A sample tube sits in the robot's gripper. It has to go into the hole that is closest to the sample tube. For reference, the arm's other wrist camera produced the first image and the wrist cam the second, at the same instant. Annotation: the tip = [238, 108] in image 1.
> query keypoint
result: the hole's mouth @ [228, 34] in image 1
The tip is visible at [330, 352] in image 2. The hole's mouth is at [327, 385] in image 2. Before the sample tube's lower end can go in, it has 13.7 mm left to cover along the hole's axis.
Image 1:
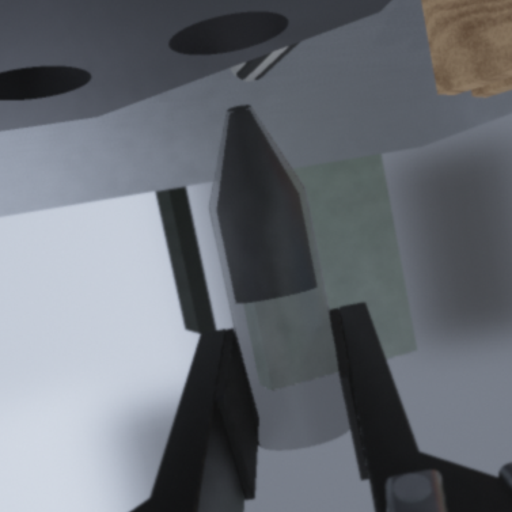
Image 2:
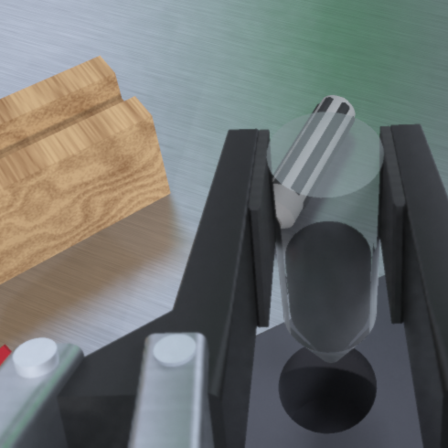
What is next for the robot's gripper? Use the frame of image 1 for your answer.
It's lined up and straight, so slide it straight in.
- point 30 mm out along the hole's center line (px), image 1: [260, 189]
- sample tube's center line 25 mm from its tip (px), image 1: [264, 234]
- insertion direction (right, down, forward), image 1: [-0.20, -0.98, -0.10]
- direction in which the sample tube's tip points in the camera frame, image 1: [-0.20, -0.98, -0.10]
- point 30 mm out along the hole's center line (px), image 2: [325, 317]
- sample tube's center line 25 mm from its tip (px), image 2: [329, 290]
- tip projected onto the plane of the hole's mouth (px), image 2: [331, 382]
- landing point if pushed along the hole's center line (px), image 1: [224, 37]
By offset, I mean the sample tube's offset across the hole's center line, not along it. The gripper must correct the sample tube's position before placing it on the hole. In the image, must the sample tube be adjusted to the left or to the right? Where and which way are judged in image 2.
To the left
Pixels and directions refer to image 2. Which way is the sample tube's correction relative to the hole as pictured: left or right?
Left
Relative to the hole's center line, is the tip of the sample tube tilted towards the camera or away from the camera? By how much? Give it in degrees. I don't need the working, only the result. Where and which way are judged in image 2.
0 deg
